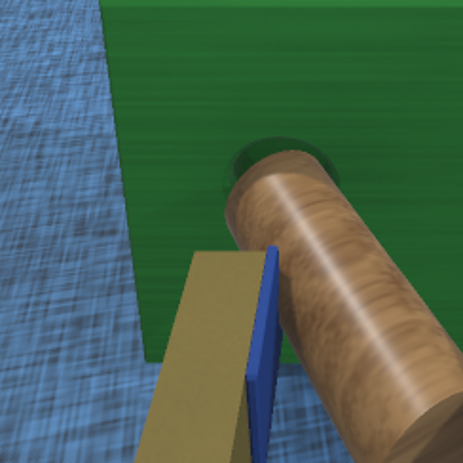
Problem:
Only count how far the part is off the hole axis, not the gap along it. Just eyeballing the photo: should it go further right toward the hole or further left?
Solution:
It should go further right.

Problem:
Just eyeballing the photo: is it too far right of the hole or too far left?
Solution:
It's too far left.

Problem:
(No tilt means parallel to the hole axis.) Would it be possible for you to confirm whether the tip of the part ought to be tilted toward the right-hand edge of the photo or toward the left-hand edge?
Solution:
It ought to be tilted toward the right-hand edge.

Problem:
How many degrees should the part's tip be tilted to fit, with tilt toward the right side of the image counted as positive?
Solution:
30°

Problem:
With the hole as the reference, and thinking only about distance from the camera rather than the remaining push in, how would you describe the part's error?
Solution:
Closer to the camera than the target

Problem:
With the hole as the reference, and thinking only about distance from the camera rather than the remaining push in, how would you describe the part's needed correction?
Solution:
Further from the camera
